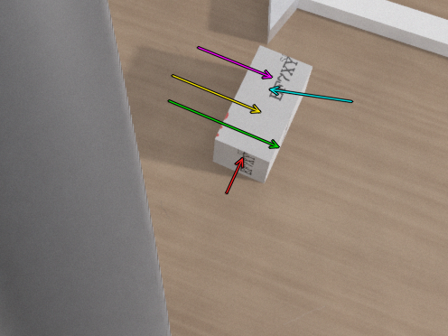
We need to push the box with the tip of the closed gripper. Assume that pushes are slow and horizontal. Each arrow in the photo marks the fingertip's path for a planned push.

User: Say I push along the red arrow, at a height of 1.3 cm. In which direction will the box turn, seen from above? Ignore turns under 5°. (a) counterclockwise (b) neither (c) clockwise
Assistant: b
